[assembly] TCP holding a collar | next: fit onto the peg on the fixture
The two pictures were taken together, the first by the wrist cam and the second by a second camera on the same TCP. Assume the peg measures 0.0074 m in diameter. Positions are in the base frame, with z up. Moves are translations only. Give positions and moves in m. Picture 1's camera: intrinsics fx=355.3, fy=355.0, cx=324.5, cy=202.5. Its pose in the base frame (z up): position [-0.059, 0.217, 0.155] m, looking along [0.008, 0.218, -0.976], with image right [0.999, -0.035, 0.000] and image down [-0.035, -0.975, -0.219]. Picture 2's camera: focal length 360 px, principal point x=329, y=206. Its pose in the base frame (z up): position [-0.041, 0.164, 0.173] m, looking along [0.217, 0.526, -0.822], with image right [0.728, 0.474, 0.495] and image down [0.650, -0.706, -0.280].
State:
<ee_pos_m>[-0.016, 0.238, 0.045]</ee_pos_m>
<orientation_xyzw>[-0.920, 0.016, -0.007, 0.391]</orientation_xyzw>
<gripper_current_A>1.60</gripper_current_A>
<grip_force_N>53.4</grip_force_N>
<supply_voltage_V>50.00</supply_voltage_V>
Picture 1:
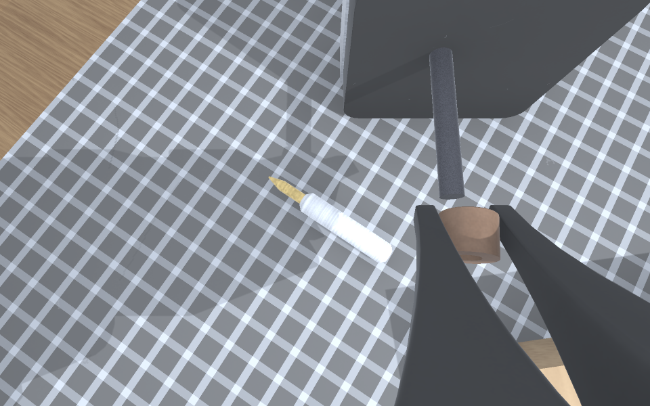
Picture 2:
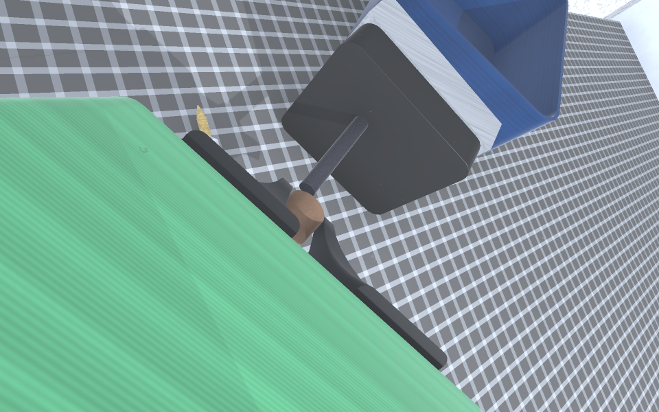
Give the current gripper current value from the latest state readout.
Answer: 1.60 A

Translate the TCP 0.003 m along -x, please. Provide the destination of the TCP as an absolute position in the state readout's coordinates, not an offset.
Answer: [-0.019, 0.238, 0.045]
